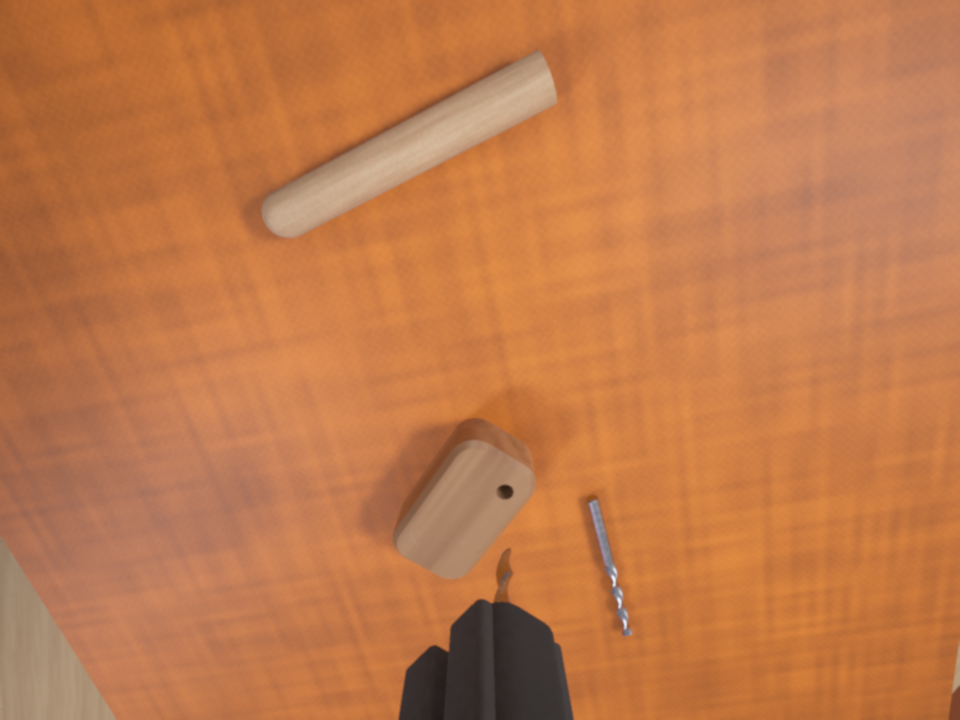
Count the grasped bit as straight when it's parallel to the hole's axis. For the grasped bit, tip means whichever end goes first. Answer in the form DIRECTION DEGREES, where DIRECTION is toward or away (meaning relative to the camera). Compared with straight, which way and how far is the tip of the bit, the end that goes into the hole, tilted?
away 4.5
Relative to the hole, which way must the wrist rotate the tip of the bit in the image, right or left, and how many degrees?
Left, 4.2 degrees
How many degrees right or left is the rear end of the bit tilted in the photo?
4.2° left.
